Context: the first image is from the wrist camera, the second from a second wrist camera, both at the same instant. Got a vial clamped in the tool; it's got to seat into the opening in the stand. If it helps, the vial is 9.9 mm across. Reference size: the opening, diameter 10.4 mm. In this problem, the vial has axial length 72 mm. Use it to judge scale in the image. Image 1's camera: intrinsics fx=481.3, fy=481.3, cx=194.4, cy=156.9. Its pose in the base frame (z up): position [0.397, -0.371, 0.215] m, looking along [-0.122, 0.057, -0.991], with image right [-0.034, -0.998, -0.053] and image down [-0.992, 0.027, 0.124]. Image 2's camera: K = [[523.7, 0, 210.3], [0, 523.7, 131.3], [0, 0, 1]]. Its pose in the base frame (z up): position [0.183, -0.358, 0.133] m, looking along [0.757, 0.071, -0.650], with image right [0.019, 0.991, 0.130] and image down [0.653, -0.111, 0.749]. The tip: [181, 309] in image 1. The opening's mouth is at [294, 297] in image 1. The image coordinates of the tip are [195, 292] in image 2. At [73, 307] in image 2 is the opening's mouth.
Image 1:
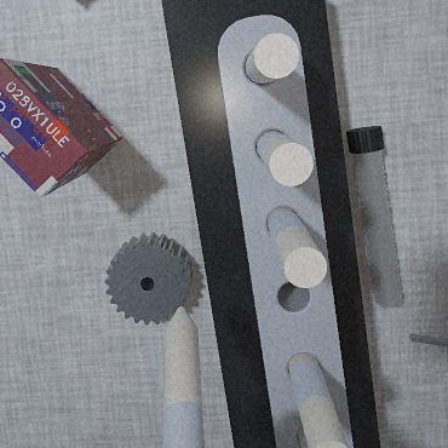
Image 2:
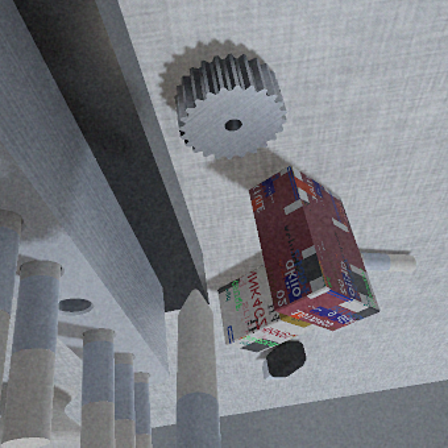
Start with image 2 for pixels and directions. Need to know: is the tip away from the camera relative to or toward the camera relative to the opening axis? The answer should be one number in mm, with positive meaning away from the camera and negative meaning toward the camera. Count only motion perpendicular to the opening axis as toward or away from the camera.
-6.8
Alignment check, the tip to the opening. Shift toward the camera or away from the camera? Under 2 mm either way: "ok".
Away
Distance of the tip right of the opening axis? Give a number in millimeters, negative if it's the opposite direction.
+35.6
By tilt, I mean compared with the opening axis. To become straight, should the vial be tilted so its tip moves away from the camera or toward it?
It should be tilted so its tip moves toward the camera.
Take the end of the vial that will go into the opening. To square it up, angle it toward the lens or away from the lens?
Toward the lens
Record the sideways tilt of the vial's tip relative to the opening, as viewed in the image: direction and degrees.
Right, 7°
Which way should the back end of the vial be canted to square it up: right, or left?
It should be canted right.
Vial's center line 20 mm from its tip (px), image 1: [182, 361]
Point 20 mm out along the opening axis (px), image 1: [304, 327]
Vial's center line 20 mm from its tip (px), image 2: [196, 349]
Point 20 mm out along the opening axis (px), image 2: [70, 378]
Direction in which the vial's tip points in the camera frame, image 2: [-0.04, -0.47, 0.88]
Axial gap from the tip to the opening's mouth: 1.7 mm
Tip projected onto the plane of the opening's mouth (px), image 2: [194, 286]
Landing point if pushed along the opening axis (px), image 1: [181, 307]
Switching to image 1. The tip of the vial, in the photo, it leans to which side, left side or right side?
left
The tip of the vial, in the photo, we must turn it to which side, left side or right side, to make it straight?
right
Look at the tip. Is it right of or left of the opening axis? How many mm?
36.3 mm left
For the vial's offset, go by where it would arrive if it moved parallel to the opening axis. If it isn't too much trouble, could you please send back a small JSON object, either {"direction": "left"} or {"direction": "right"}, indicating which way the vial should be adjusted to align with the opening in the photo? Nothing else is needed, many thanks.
{"direction": "right"}
